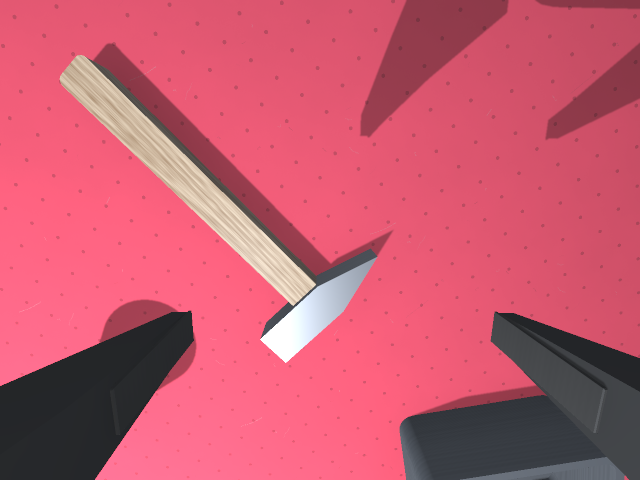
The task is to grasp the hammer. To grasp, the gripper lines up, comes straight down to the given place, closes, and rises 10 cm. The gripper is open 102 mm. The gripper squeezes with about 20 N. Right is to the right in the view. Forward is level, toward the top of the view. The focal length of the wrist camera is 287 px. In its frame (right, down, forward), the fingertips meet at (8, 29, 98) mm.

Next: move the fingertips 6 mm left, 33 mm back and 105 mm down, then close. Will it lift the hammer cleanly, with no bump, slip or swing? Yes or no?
Yes

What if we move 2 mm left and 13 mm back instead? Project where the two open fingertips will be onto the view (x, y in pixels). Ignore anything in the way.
(189, 359) and (482, 359)

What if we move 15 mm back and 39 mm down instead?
(229, 314) and (440, 315)
